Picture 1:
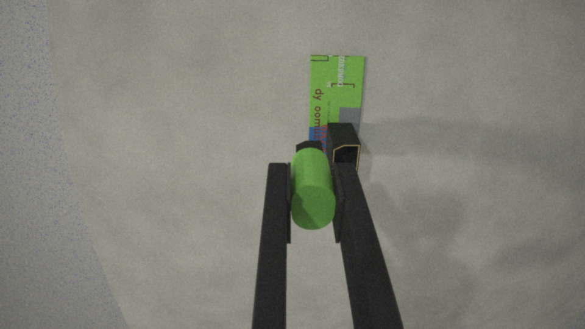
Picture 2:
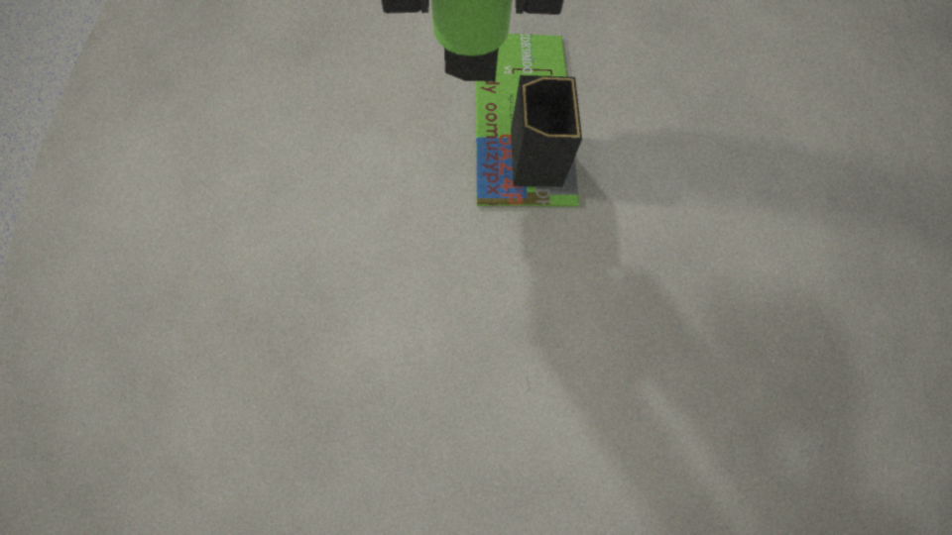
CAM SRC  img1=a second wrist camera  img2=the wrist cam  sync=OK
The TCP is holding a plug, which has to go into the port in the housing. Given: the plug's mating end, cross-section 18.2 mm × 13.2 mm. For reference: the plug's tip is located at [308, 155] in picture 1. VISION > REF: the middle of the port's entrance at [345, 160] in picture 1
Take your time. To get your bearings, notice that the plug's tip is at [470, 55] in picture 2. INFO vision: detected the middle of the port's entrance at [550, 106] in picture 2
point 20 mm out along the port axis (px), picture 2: [561, 63]
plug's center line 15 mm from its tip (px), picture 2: [471, 18]

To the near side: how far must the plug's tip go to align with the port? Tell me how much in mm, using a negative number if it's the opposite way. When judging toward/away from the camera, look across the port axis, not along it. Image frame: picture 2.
5.5

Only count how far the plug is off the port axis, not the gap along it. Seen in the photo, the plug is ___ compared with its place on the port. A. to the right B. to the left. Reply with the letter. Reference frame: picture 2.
B

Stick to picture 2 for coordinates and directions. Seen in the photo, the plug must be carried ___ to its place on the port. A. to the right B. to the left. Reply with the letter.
A
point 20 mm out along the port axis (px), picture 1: [350, 178]
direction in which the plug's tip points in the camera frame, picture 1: [-0.01, -0.49, 0.87]
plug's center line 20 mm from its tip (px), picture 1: [309, 174]
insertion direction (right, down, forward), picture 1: [-0.01, -0.49, 0.87]
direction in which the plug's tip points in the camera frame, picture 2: [-0.03, 0.28, 0.96]
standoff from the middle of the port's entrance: 11.1 mm
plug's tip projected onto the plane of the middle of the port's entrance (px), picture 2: [469, 78]
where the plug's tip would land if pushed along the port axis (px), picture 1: [307, 146]
